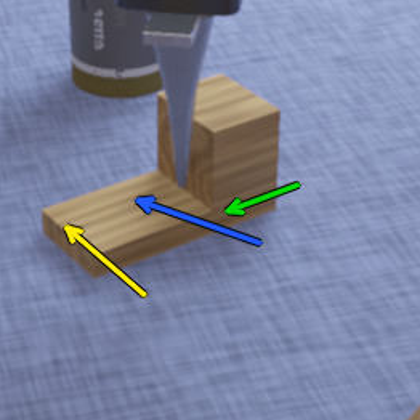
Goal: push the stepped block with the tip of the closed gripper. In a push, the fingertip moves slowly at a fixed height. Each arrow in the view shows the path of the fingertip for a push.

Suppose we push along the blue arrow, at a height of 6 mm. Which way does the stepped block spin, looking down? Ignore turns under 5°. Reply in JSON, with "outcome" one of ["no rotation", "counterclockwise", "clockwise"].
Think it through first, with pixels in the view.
The push goes from (259, 242) to (138, 200).
In the view, it goes mostly left.
The center of mass is at (191, 171). Projected to the push's height, it's at (191, 199).
The push's line passes below the center of mass.
Pushing left, below the center of mass, turns it clockwise.
Answer: {"outcome": "clockwise"}
